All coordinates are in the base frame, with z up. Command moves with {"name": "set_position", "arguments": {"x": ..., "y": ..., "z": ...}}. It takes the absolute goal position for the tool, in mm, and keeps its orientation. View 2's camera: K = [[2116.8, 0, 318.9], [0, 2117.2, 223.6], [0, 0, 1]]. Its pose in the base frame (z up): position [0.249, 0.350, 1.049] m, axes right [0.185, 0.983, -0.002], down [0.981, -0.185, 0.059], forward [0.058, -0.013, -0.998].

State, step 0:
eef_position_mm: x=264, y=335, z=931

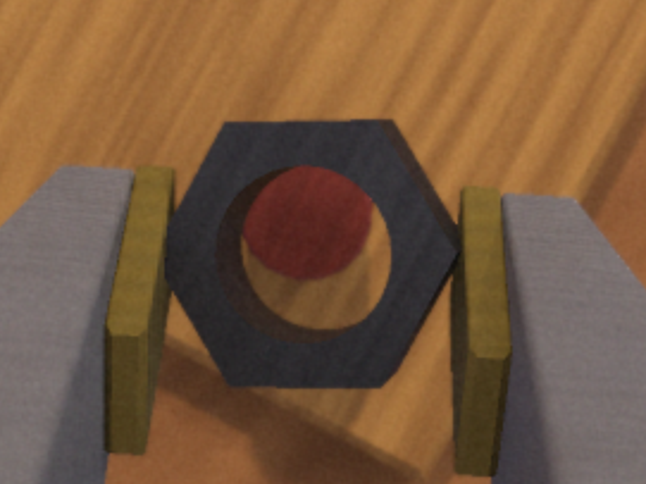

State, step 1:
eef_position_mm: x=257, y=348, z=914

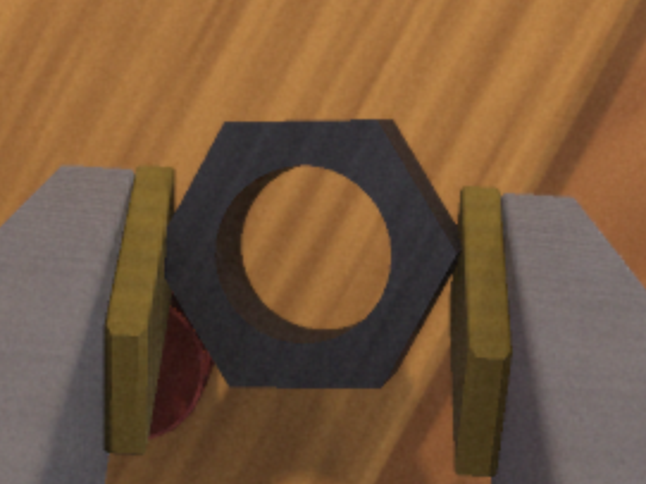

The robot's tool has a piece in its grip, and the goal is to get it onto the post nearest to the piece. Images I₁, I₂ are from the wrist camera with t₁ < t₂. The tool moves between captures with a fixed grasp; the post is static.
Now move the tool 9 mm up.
{"name": "set_position", "arguments": {"x": 257, "y": 348, "z": 923}}
